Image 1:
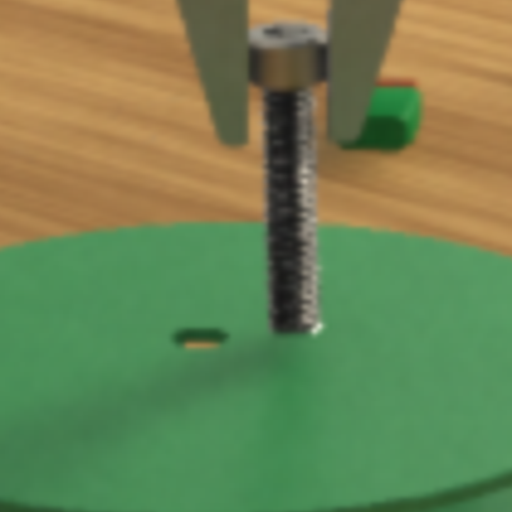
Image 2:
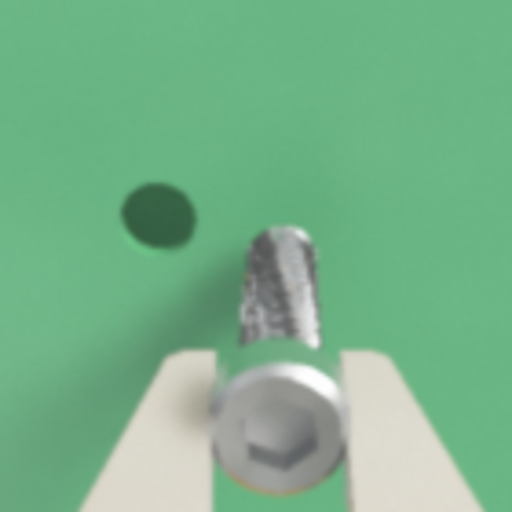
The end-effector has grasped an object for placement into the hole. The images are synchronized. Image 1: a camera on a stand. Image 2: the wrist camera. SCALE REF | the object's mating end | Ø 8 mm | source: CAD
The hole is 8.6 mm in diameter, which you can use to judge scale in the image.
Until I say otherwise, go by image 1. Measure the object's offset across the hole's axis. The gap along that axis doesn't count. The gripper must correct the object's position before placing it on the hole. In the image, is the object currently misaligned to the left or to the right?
To the right
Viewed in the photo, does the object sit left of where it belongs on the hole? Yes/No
No
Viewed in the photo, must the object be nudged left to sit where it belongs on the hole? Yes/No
Yes
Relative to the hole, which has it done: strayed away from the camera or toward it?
toward
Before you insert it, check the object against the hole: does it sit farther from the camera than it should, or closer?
Closer
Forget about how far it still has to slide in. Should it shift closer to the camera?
No
